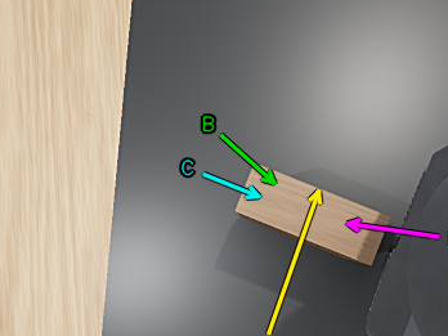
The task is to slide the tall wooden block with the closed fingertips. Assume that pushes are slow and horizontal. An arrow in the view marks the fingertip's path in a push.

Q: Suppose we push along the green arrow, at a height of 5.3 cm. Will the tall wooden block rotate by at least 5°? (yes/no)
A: no
